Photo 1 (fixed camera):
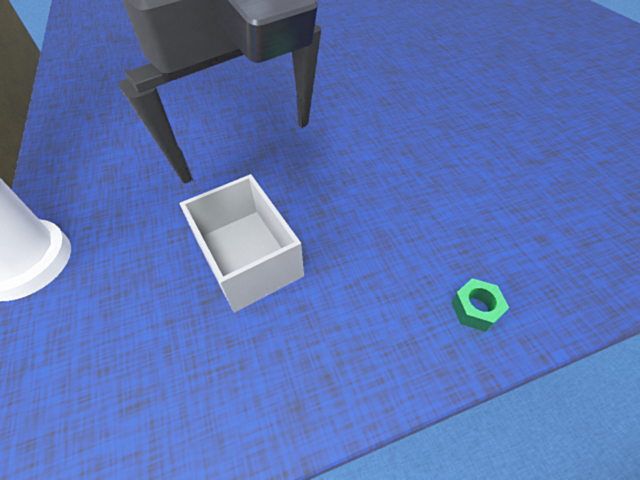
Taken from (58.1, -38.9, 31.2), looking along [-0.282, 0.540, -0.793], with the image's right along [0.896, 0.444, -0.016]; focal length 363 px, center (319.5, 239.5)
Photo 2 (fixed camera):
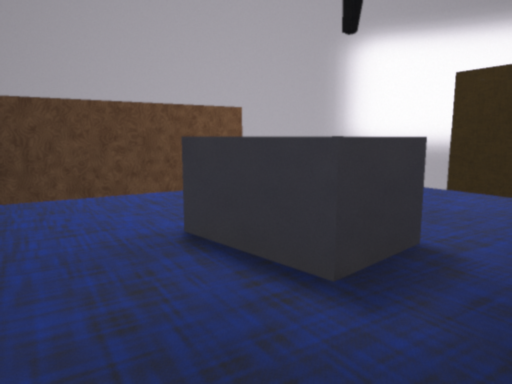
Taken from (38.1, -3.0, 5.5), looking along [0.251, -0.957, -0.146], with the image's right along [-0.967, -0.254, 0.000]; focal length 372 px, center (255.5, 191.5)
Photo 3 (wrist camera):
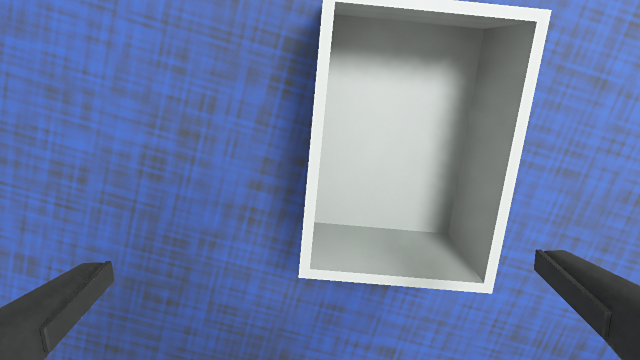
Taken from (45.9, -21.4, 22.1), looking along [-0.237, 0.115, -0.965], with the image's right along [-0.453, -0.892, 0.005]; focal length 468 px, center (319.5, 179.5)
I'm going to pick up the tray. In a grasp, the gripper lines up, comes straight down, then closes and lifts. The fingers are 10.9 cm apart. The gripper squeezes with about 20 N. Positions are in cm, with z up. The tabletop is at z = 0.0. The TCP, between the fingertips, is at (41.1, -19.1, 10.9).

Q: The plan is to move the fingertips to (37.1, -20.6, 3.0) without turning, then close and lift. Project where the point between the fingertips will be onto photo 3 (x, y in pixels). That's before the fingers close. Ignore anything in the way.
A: (393, 245)

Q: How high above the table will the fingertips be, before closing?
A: 3.0 cm

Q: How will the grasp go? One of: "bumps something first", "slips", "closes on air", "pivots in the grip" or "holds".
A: holds

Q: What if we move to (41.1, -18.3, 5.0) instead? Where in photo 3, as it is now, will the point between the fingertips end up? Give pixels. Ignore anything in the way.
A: (302, 206)

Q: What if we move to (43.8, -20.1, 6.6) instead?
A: (311, 129)
